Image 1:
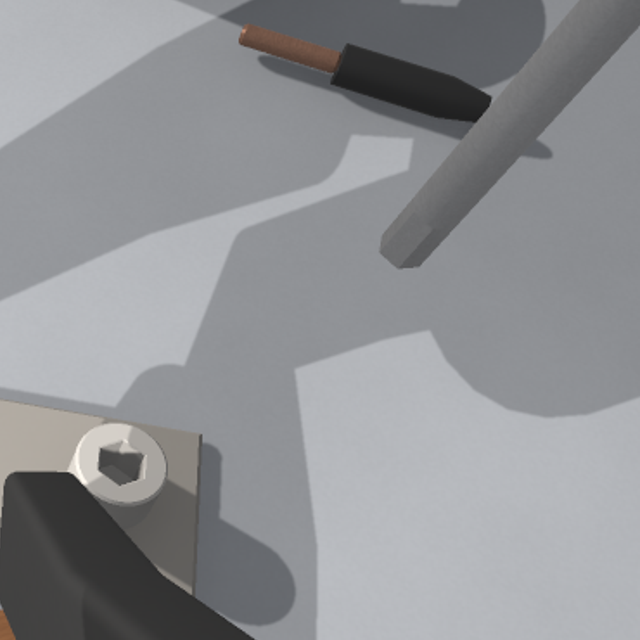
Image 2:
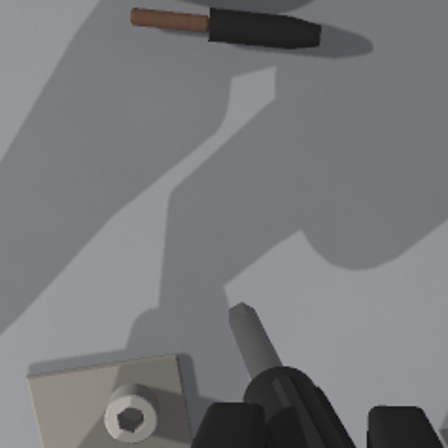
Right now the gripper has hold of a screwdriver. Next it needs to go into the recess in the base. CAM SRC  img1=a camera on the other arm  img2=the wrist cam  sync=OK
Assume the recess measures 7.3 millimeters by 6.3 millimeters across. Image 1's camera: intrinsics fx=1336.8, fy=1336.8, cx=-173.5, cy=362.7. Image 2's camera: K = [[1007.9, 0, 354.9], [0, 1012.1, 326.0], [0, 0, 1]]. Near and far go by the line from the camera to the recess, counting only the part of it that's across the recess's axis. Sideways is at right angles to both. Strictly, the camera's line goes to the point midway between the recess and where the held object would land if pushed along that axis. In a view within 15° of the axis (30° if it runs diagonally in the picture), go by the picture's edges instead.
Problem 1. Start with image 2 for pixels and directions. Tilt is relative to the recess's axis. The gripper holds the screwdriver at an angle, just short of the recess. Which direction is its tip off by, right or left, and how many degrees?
Left, 5 degrees
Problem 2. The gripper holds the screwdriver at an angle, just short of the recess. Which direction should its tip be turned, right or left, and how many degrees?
Right, 5 degrees
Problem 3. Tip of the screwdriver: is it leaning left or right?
Left.
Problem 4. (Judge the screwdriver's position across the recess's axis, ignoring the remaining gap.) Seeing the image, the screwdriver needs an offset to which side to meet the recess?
The left
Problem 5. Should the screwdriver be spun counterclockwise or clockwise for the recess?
Counterclockwise
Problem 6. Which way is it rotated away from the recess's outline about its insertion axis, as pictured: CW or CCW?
CW
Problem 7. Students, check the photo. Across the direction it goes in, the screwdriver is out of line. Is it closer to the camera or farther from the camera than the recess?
Closer
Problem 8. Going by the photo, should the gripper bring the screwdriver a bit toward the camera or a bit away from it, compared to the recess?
A bit away from the camera, 36 mm.
